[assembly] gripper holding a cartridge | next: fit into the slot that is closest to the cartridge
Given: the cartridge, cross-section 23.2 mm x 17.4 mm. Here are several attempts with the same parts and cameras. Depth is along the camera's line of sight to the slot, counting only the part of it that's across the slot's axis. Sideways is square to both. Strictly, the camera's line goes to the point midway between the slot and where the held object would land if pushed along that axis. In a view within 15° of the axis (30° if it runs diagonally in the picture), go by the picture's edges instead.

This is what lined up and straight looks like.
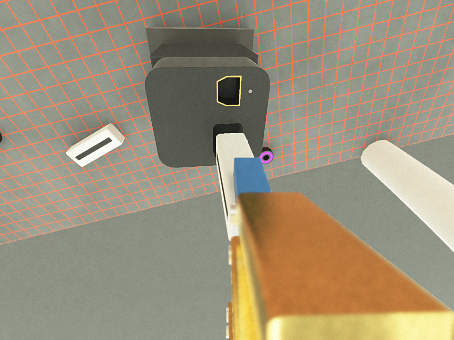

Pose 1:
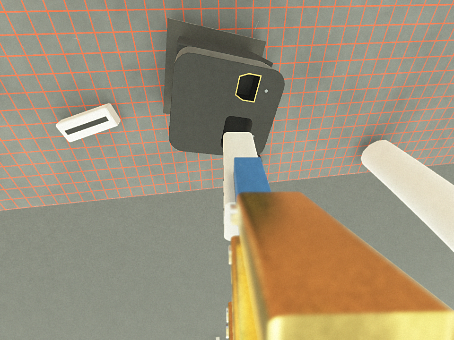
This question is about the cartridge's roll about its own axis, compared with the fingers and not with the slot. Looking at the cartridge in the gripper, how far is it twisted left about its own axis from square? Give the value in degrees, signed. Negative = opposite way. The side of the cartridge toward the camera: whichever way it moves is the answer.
0
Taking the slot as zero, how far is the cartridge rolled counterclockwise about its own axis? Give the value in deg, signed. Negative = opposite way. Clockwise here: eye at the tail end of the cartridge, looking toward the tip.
11
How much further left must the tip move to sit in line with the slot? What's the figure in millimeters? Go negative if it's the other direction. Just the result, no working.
-3
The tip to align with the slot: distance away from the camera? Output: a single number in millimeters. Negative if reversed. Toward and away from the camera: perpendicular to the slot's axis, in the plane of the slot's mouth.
2
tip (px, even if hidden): [237, 148]
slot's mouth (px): [236, 134]
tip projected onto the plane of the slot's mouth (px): [231, 132]

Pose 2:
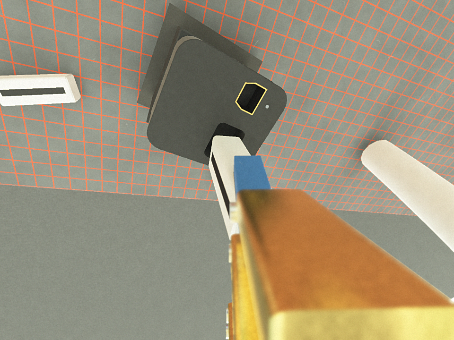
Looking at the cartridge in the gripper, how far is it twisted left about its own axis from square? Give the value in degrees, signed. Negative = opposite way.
-10
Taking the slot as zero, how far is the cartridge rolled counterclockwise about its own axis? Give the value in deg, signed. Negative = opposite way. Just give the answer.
18
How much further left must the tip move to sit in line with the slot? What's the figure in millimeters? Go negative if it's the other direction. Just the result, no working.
-2
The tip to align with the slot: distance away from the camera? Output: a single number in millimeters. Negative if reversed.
-2
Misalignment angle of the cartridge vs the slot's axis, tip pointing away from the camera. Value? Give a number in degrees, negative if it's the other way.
0
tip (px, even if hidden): [224, 152]
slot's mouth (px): [224, 143]
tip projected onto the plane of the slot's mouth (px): [222, 148]

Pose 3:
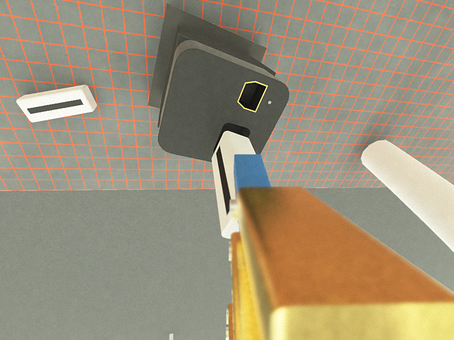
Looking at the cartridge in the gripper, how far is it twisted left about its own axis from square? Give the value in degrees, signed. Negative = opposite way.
-23
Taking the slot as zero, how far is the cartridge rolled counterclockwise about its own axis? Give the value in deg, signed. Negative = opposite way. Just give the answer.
-3
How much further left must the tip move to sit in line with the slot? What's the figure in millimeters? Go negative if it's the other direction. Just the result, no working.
-3
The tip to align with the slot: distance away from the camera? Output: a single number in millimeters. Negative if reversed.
2
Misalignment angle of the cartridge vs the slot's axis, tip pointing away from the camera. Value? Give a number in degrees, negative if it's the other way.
2
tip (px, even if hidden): [229, 149]
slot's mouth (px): [231, 142]
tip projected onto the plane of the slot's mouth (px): [226, 140]

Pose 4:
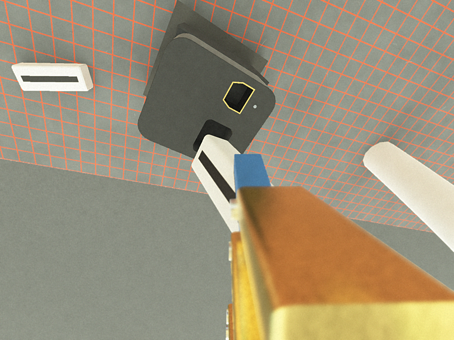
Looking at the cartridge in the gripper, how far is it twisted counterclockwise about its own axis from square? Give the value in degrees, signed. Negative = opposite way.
-29
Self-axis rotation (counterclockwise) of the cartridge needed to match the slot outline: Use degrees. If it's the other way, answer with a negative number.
-1
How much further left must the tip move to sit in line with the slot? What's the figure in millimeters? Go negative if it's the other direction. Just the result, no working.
-2
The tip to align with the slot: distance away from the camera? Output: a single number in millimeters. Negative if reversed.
-2
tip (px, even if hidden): [209, 153]
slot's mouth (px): [212, 140]
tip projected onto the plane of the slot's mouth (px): [208, 142]

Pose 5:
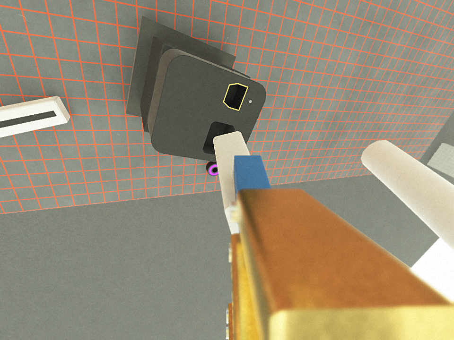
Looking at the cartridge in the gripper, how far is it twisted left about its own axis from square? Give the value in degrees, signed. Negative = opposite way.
12
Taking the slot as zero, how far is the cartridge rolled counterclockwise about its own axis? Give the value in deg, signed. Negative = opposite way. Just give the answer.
34
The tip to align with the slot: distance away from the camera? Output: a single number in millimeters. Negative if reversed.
6
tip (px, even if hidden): [229, 149]
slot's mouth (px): [218, 139]
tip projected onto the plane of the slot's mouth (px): [216, 132]

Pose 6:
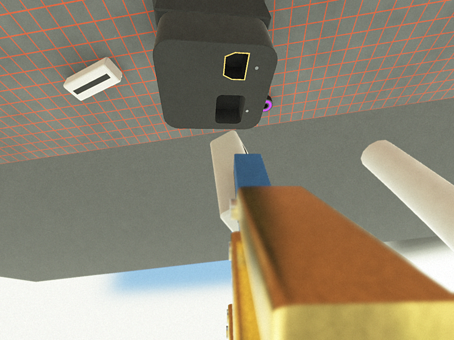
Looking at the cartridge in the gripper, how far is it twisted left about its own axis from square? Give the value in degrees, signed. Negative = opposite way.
29
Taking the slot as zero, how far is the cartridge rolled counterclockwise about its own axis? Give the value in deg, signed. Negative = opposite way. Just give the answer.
31
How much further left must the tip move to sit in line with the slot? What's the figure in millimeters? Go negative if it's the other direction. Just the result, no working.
-3
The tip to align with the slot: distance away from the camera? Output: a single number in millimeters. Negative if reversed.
-1
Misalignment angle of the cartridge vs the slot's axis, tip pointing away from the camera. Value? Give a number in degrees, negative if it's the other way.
20
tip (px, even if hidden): [229, 149]
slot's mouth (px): [229, 110]
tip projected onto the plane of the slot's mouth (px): [225, 112]
